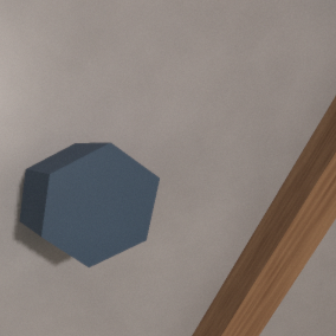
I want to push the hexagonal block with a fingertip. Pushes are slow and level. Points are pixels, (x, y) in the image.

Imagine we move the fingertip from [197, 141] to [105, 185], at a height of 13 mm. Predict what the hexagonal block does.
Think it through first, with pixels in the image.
In the image, it goes mostly left.
The center of mass is at [81, 202]. Projected to the push's height, it's at [76, 200].
The push's line passes through the center of mass.
Pushing left, through the center of mass, slides it with almost no turn.
Answer: It slides along with almost no turn.
